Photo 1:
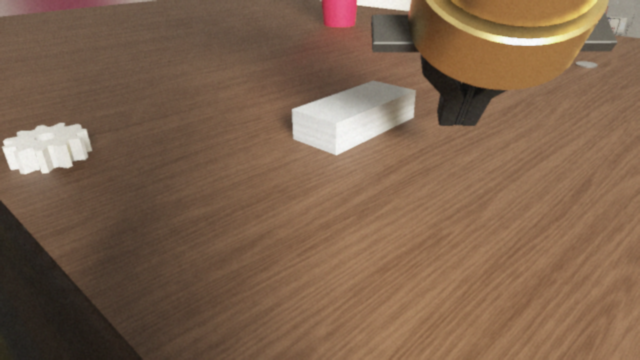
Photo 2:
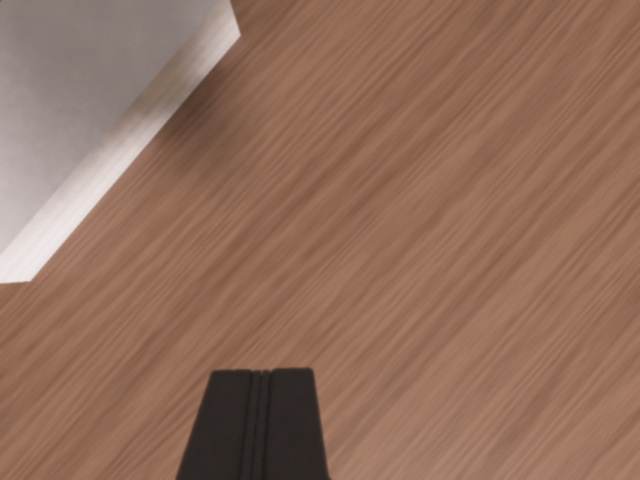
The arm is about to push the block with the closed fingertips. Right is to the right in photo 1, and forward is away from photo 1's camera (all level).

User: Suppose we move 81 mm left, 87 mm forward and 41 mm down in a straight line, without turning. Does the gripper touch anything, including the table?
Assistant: Yes.
